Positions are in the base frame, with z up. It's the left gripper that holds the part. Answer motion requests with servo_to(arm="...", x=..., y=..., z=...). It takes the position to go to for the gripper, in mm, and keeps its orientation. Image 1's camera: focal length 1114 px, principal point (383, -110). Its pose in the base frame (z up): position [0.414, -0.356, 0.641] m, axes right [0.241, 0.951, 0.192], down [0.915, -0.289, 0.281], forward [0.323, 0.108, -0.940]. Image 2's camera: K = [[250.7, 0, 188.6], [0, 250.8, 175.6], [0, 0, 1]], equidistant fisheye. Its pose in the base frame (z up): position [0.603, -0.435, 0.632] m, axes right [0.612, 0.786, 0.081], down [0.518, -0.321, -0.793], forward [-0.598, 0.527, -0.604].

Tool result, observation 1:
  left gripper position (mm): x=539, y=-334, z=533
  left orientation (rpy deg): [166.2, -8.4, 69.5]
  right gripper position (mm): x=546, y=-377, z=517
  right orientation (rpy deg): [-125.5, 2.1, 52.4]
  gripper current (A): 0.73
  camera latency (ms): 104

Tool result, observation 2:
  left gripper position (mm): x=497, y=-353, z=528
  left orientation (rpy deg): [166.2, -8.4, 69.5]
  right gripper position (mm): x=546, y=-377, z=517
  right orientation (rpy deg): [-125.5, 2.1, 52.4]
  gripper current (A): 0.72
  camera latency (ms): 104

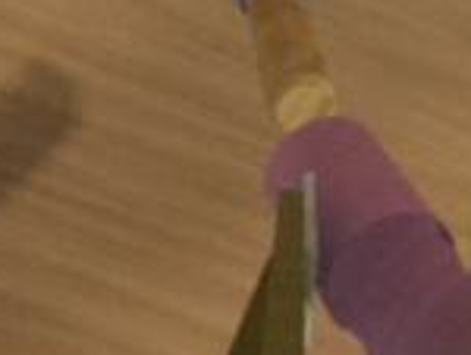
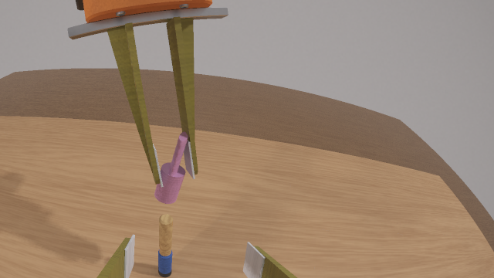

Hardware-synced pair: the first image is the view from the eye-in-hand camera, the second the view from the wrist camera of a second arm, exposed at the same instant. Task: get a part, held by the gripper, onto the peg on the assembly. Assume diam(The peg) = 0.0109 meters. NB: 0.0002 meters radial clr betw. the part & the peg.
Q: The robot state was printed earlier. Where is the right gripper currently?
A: x=546, y=-377, z=517
